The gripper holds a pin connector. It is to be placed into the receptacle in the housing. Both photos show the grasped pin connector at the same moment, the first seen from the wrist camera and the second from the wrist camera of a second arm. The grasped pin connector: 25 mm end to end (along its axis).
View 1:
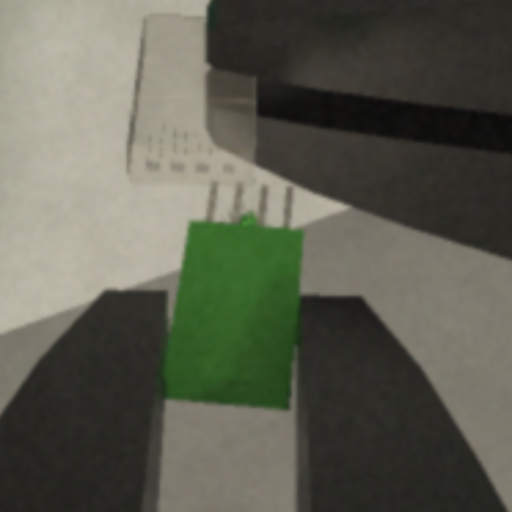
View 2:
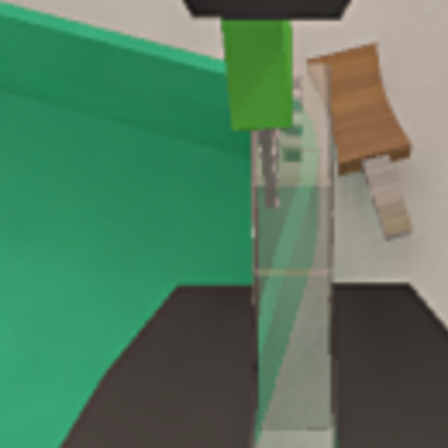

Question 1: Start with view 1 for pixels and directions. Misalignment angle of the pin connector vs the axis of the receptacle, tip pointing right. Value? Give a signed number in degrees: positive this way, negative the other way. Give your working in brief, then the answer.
Tip at [252, 185]
20 mm back along its center line: [232, 345]
If it were straight, that would be at [250, 336]
The difference has a component of 16.9 px left
At about 11.16 px/mm, that's 16.9 / 11.16 = 1.5 mm
Its rear end leans asin(1.5 / 20) = 4° that way, so its tip points right
So: +4
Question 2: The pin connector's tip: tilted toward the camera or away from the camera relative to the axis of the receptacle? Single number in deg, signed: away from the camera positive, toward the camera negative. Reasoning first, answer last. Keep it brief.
If it were straight, the pin connector would be seen about 42° from end-on
It's seen about 46° from end-on
Its rear end leans 46 - 42 = 4° away from the camera, so its tip points toward the camera
So: -4
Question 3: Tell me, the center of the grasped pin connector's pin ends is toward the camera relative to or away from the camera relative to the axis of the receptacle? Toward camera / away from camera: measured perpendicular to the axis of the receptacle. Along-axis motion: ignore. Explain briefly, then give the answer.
View 1: tip at [252, 185], receptacle at [190, 168]
View 2: tip at [273, 168], receptacle at [292, 117]
Let g be the gap along the axis, d the offset away from view 1's camera, and s the offset to the right in view 1
s ≈ 6.4 mm
In view 1 it looks 1.3 mm out along the axis: 0.66 g + 0.75 d - 0.03 s = 1.3
In view 2 it looks -1.3 mm across the axis (right is positive): -1.0 d - 0.02 s = -1.3
Solving: g = 0.9 mm, d = 1.2 mm
So: away
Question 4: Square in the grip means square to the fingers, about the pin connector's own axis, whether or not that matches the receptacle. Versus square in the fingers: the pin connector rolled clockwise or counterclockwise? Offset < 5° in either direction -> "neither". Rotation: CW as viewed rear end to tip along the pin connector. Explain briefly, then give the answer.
Across its tip, its midline runs from [211, 182] to [293, 189]
Square in the fingers, that would run from [211, 182] to [293, 189]
So it's rolled about 0°
So: neither
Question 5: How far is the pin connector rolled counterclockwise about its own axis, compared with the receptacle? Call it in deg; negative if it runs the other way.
0
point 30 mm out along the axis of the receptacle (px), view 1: [173, 407]
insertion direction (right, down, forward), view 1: [0.01, -0.57, 0.82]
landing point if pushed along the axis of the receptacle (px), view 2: [273, 179]
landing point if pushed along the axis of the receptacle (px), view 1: [252, 179]
